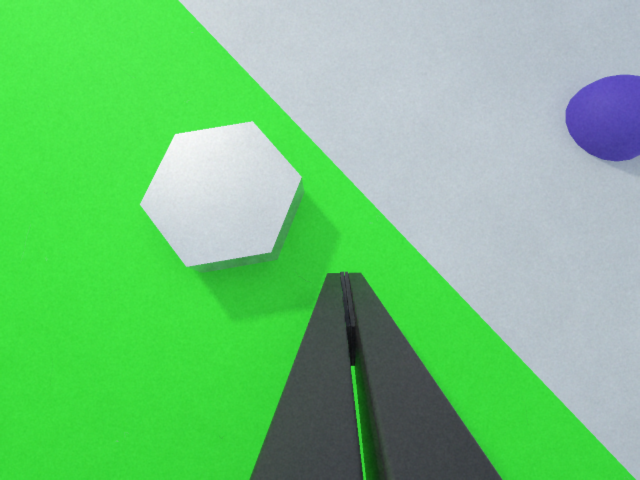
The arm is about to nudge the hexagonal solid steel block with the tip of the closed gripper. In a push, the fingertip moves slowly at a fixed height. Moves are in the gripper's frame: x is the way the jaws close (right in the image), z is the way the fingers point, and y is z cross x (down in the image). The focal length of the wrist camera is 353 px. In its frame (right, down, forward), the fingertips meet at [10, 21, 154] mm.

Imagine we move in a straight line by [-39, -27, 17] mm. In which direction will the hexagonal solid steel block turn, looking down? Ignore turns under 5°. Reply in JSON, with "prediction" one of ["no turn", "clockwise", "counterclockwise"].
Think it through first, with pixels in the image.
The push goes from [344, 287] to [257, 217].
In the image, it goes mostly left.
The center of mass is at [227, 197]. Projected to the push's height, it's at [224, 194].
The push's line passes through the center of mass.
Pushing left, through the center of mass, slides it with almost no turn.
Answer: {"prediction": "no turn"}
